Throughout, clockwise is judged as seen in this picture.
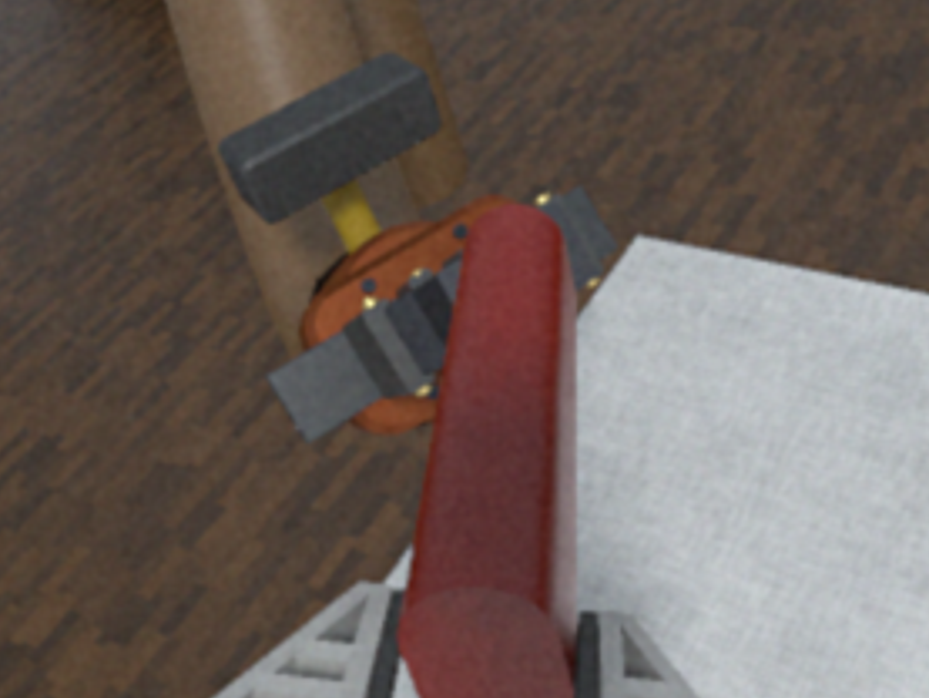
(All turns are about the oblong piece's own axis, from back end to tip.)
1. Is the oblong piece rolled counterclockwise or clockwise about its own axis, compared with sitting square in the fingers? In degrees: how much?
counterclockwise, 16°
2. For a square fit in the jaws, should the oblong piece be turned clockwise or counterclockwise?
clockwise
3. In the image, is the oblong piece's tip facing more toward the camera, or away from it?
away
